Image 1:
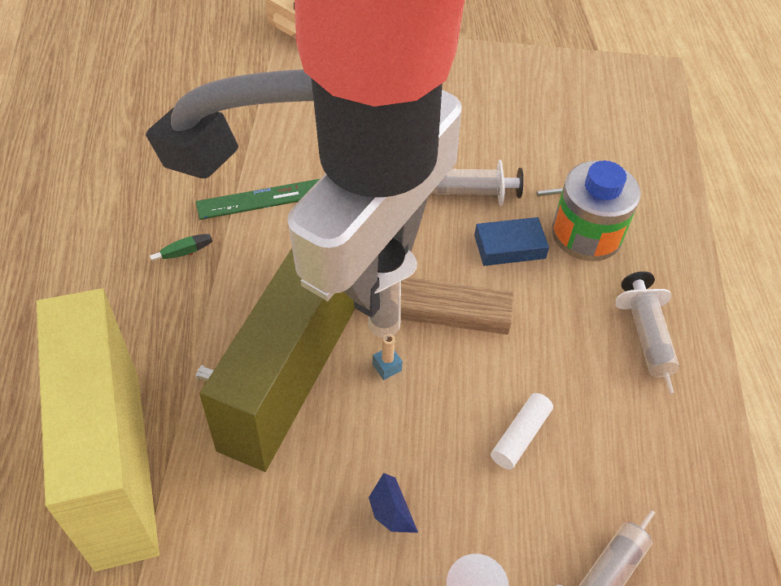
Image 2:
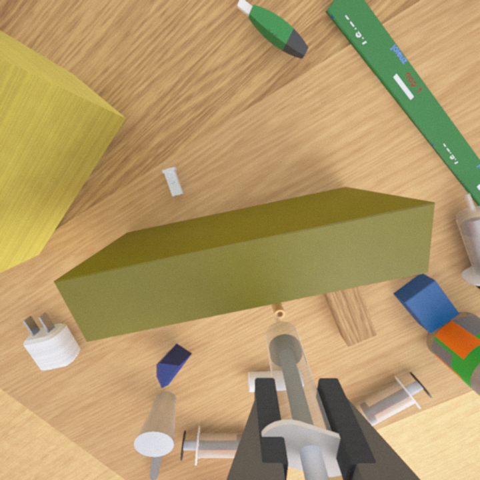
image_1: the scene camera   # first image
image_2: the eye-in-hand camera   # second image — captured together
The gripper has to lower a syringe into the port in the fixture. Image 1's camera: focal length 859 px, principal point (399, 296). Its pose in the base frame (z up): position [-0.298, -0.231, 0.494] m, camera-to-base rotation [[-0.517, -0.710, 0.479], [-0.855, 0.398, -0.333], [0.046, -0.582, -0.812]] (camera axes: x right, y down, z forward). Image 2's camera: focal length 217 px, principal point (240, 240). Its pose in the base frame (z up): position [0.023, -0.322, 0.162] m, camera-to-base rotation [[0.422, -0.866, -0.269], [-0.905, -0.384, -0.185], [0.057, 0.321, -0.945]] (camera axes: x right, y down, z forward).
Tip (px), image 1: (384, 338)
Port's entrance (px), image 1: (388, 338)
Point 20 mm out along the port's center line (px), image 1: (390, 321)
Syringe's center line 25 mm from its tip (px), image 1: (384, 318)
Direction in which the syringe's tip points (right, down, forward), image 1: [-0.01, 0.55, 0.84]
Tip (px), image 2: (276, 315)
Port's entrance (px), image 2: (279, 314)
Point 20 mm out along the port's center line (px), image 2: (287, 335)
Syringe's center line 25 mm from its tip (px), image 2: (283, 343)
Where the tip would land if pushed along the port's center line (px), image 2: (275, 313)
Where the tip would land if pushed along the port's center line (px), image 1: (384, 341)

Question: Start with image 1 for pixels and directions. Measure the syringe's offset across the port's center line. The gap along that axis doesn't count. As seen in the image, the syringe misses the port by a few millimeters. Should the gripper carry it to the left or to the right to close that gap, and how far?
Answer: To the right, 2.6 mm

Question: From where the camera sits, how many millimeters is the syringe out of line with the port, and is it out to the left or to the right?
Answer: 2.6 mm, to the left

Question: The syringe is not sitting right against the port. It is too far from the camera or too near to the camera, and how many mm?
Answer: Too near to the camera, by 1.9 mm.

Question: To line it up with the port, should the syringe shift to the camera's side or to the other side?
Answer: the other side

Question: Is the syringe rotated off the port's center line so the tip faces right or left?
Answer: Right

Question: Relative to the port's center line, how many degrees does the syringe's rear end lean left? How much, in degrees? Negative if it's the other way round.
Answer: 2

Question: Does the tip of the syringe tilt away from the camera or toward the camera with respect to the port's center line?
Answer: Away

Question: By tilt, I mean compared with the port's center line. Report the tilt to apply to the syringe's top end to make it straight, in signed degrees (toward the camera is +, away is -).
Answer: -3°
